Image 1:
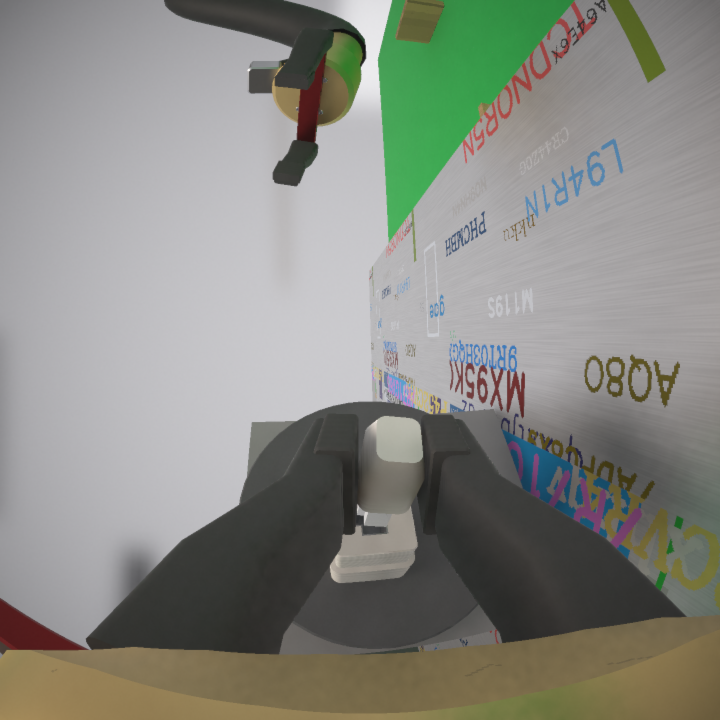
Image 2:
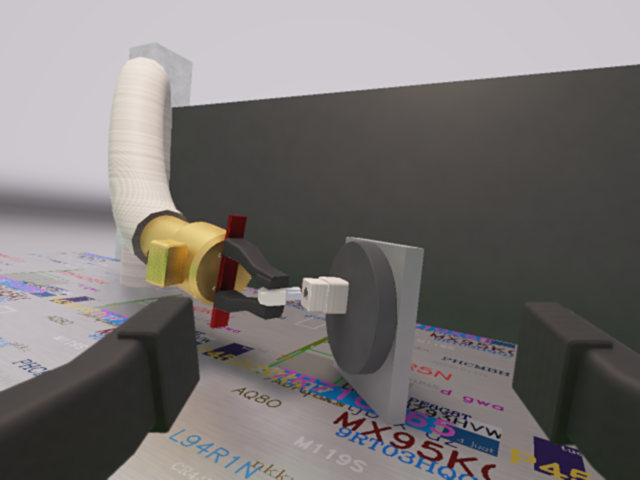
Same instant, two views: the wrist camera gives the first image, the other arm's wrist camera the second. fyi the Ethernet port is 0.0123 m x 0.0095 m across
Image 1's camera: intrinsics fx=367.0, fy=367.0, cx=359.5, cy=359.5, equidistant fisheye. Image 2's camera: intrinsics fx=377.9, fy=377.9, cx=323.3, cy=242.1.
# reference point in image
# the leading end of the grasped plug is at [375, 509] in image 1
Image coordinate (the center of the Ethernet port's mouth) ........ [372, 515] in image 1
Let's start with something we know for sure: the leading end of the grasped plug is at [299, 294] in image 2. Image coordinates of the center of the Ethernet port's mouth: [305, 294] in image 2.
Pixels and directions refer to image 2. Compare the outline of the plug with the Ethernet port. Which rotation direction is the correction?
Counterclockwise
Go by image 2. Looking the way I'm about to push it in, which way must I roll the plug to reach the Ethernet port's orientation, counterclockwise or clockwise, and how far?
Counterclockwise, 8°.
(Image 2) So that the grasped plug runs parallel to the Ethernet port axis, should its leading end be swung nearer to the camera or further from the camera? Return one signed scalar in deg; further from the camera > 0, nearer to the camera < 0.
-3
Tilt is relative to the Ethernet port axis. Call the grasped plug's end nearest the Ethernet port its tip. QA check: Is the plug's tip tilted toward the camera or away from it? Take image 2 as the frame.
The tip is tilted 3° away from the camera.
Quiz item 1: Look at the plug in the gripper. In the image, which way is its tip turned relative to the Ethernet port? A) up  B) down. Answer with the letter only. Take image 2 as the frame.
A
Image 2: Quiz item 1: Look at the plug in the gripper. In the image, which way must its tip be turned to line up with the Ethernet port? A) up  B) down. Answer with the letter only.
B
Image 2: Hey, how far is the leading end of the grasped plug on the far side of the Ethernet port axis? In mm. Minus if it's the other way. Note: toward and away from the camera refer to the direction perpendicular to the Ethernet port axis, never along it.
0.1
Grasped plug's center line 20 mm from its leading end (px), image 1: [386, 476]
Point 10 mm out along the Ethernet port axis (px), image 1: [375, 503]
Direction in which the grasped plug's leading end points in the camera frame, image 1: [-0.11, 0.75, 0.66]
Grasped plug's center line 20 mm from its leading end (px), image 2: [278, 295]
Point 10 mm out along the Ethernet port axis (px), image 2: [295, 293]
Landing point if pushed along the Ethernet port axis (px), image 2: [305, 294]
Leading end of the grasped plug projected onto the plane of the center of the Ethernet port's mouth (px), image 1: [373, 515]
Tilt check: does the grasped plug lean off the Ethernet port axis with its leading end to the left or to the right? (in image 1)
Left
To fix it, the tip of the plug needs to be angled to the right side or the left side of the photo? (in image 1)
It needs to be angled to the right side.
